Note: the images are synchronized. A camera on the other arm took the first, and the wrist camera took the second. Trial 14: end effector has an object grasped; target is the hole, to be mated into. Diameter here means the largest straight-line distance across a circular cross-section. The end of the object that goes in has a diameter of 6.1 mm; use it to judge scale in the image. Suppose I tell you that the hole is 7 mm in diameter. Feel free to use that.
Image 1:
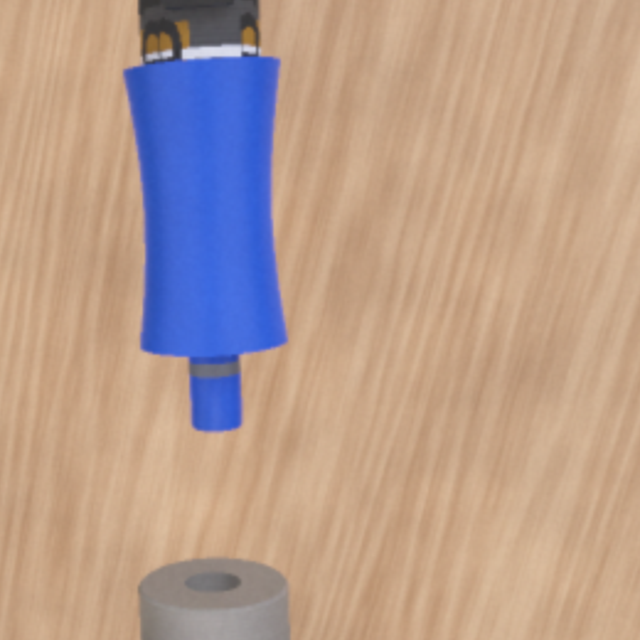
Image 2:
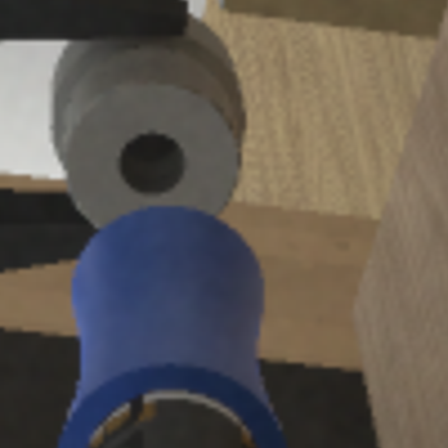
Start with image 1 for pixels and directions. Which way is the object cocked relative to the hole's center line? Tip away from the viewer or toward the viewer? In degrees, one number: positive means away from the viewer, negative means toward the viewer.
2
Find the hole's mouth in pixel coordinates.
x=213, y=582
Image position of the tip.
x=217, y=425
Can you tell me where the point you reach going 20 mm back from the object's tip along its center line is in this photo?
x=209, y=256
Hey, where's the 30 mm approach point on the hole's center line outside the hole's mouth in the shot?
x=204, y=338
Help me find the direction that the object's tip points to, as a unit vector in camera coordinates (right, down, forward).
[0.06, 0.97, 0.25]
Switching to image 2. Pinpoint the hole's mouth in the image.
x=152, y=164
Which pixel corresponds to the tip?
x=166, y=250
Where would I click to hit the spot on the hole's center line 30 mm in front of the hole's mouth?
x=164, y=287
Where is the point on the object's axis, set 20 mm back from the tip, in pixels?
x=169, y=345
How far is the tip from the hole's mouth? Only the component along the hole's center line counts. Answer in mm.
19.4 mm
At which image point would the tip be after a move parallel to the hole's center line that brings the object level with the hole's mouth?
x=158, y=174
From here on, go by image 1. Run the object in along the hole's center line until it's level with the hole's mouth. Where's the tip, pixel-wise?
x=222, y=580
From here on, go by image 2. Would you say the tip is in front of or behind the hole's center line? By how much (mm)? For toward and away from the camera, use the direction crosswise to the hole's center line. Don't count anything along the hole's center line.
behind, 1.2 mm
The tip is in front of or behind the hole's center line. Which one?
behind
